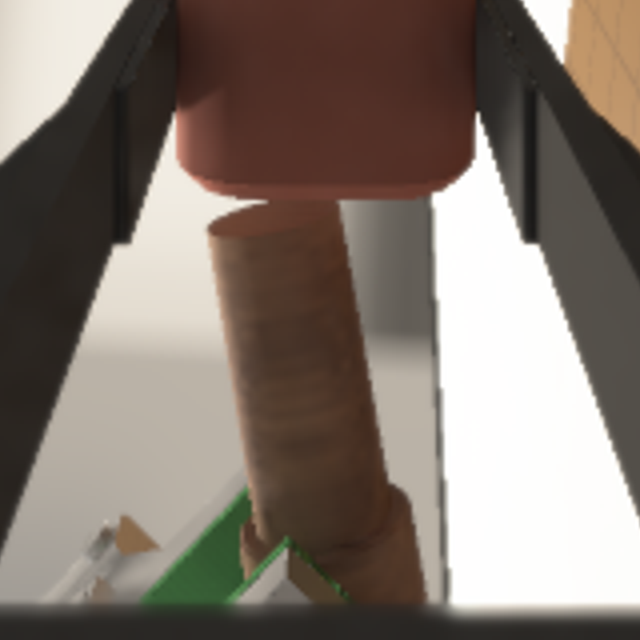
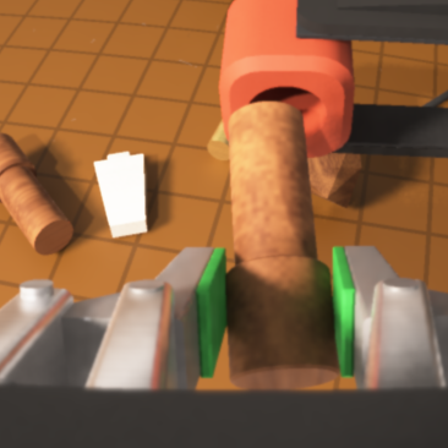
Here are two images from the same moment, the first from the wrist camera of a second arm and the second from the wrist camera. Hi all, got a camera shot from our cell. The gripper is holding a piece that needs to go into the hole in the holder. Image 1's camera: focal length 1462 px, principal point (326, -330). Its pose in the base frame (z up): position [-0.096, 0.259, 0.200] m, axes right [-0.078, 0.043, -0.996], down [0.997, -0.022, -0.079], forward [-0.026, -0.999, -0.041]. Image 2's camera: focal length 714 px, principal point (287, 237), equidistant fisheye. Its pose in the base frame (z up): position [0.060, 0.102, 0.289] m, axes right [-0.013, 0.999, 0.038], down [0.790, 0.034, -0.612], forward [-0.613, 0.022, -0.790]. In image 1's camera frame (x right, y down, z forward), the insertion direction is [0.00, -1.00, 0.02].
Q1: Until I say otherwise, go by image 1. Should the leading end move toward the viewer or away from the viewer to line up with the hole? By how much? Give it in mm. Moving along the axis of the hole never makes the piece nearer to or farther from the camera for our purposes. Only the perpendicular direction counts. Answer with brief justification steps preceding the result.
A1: Image 1: leading end at (272, 215), hole at (318, 163)
Image 2: leading end at (266, 122), hole at (286, 114)
Let g be the gap along the axis, d the offset away from image 1's camera, and s the offset to the right in image 1
s ≈ -4.9 mm
In image 1 it looks 5.3 mm out along the axis: 0.95 g - 0.3 d = 5.3
In image 2 it looks -3.9 mm across the axis (right is positive): -1.0 d = -3.9
Solving: g = 6.8 mm, d = 3.9 mm
Answer: Toward, 3.9 mm
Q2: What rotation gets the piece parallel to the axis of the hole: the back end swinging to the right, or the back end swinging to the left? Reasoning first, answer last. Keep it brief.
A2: Leading end at (272, 215)
30 mm back along its center line: (322, 506)
If it were straight, that would be at (272, 498)
The difference has a component of 50.1 px to the right
At about 9.43 px/mm, that's 50.1 / 9.43 = 5.3 mm
Its back end leans asin(5.3 / 30) = 10° that way, so its leading end points to the left
Answer: Left
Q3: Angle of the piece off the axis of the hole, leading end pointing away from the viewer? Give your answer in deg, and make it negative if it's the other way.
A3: 6
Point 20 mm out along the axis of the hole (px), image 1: (318, 355)
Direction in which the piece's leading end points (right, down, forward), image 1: [-0.18, -0.98, 0.11]
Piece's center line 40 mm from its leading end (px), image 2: (281, 323)
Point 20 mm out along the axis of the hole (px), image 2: (284, 193)
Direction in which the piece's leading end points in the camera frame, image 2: [-0.08, -0.92, 0.39]
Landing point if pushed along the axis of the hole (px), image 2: (267, 97)
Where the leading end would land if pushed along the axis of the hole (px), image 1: (273, 152)
